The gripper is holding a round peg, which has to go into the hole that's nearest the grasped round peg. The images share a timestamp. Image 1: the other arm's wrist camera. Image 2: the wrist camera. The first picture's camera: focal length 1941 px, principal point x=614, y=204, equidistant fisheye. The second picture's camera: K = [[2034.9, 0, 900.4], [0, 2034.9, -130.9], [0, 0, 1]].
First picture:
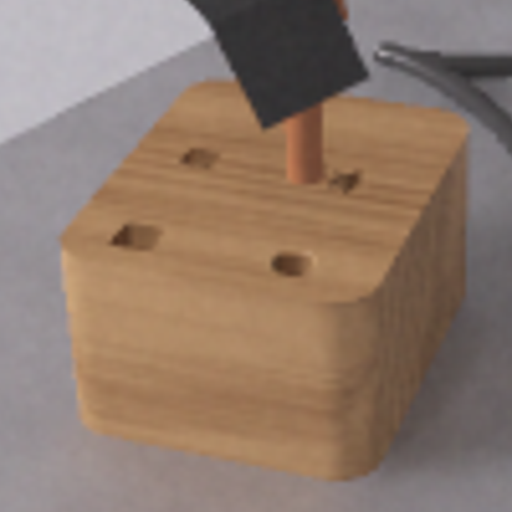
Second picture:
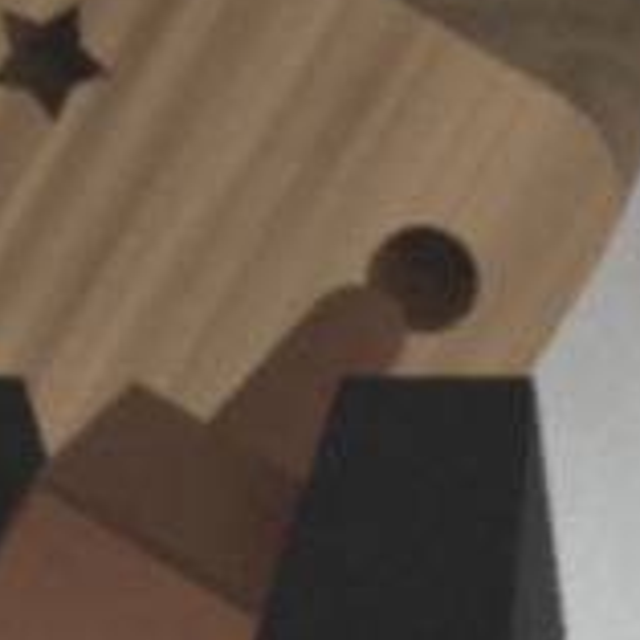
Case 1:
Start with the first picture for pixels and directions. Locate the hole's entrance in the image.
x=293, y=263
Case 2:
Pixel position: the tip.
x=305, y=176
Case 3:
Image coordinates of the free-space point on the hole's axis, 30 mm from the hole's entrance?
x=288, y=114
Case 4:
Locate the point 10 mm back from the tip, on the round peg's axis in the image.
x=303, y=125
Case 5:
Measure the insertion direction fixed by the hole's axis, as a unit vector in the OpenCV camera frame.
[-0.06, 0.86, 0.51]
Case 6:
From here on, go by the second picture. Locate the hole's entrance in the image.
x=422, y=278
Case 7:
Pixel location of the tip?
x=356, y=332
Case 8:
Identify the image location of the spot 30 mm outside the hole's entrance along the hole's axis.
x=299, y=459
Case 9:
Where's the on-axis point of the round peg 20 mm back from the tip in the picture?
x=240, y=472
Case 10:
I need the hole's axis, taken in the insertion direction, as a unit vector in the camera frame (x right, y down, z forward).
[0.00, -0.15, 0.99]
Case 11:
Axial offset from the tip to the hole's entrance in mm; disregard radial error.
17 mm
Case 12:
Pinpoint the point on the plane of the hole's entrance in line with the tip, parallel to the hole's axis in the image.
x=421, y=242
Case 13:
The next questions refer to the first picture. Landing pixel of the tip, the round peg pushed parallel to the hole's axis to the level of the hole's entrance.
x=308, y=261
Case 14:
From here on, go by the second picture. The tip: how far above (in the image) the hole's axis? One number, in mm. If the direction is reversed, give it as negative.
3
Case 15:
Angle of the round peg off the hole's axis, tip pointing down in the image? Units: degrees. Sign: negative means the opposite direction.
0
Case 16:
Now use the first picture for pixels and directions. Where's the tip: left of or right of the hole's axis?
Right
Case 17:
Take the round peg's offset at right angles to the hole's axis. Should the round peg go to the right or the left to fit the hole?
It should go to the left.
